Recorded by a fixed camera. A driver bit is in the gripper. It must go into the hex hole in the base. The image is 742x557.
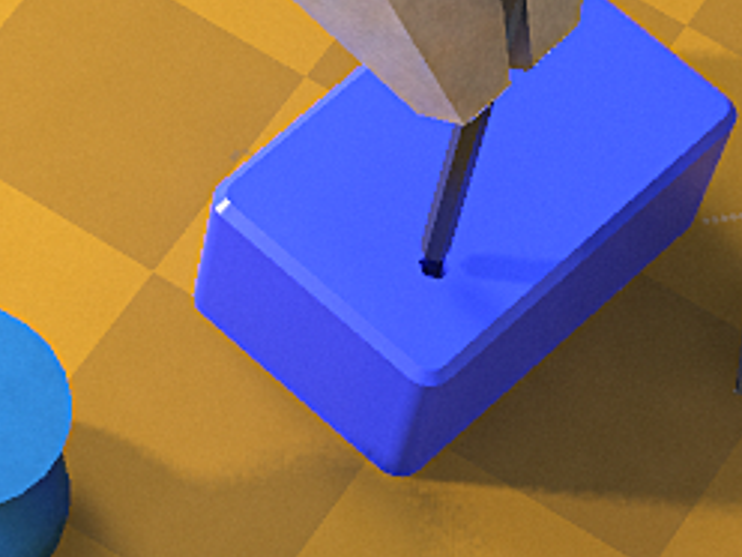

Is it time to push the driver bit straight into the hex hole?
Not yet. Shift the driver bit 0.6 mm right. Then guide it straight in.
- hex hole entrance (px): [434, 265]
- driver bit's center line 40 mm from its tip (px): [501, 17]
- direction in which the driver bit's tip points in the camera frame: [-0.02, 0.36, 0.93]
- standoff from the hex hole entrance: 2.3 mm
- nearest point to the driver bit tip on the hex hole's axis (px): [438, 253]
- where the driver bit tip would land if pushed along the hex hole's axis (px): [430, 262]
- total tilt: 2 deg
